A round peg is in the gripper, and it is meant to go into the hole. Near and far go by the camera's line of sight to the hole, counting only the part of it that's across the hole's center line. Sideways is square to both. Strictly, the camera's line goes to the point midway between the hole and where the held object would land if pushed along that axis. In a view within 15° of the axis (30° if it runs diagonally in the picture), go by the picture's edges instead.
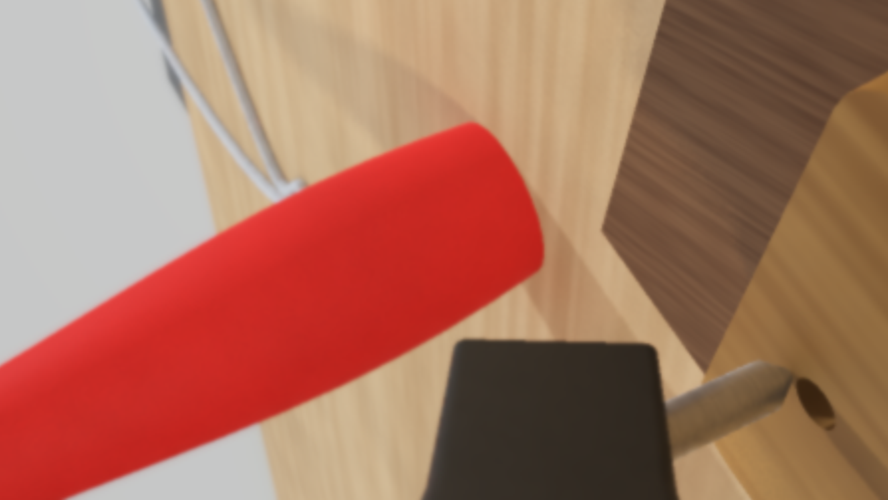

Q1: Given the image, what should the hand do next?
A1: Tilt the round peg's rear end 6° down in the image and 12° farther from the camera, pivoting on its tip. Shift the round peg 3.3 mm down in the image and 1.1 mm closer to the camera. Then push it straight in.
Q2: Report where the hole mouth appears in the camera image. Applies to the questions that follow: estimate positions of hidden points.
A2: x=815, y=403
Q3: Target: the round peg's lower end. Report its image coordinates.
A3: x=787, y=375
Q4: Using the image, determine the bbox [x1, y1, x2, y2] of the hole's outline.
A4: [795, 377, 835, 430]
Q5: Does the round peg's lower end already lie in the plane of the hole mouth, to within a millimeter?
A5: yes
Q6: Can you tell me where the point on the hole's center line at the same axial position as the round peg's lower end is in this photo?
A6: x=812, y=405
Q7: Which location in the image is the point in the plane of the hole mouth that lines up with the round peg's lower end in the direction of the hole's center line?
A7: x=789, y=374
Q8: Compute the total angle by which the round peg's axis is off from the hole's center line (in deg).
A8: 14°
